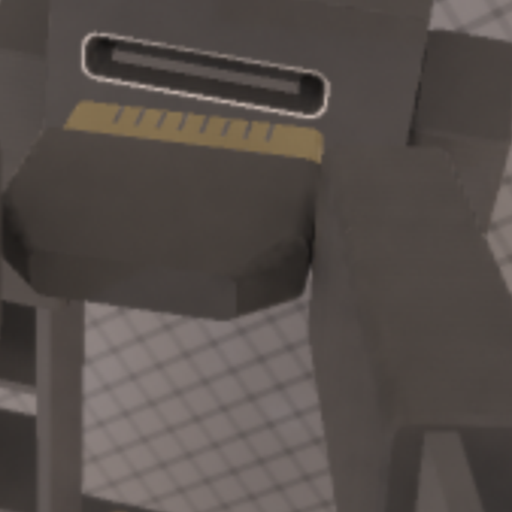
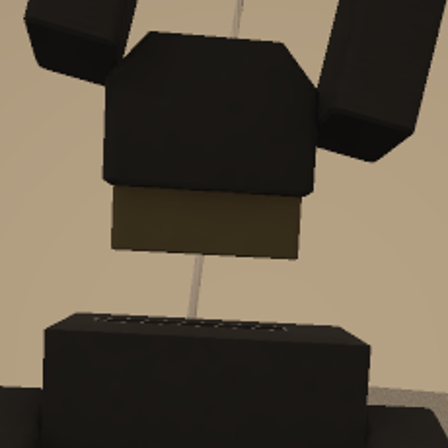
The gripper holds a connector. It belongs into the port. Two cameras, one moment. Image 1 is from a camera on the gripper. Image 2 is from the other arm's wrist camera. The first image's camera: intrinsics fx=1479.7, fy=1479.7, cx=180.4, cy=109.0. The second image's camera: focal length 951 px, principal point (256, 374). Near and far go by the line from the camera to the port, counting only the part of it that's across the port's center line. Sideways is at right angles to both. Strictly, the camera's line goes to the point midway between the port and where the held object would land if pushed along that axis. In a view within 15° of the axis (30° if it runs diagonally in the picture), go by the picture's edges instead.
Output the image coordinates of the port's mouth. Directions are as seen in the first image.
(203, 75)
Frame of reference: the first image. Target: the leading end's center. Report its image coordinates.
(197, 132)
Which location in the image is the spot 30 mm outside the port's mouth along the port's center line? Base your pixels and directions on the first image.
(136, 221)
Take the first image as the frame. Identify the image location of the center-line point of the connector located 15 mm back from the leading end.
(165, 208)
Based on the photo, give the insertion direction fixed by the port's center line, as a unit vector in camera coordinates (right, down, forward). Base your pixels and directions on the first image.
[0.21, -0.45, 0.87]
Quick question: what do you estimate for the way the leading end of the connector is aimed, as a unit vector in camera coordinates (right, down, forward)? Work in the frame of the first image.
[0.21, -0.45, 0.87]
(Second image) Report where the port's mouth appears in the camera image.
(190, 324)
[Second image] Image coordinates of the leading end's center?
(205, 254)
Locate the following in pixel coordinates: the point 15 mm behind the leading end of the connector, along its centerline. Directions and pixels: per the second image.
(210, 140)
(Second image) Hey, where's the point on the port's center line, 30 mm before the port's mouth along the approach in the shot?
(201, 99)
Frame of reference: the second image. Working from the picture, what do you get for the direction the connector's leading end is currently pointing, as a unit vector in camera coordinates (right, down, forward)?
[-0.06, 0.99, 0.13]
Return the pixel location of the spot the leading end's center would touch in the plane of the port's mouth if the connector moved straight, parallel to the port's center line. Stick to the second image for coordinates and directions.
(201, 325)
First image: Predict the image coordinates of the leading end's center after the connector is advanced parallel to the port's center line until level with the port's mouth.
(215, 90)
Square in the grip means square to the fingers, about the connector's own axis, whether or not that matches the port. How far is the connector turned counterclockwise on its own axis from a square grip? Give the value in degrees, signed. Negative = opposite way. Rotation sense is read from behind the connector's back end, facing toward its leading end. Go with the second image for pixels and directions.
1
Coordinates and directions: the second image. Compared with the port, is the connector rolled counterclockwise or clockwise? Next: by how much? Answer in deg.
4° counterclockwise
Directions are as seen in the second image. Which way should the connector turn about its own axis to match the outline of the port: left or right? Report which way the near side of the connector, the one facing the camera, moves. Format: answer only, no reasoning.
Left
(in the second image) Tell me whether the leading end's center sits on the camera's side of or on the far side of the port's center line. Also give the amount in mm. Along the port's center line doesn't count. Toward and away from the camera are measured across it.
1.5 mm to the camera's side
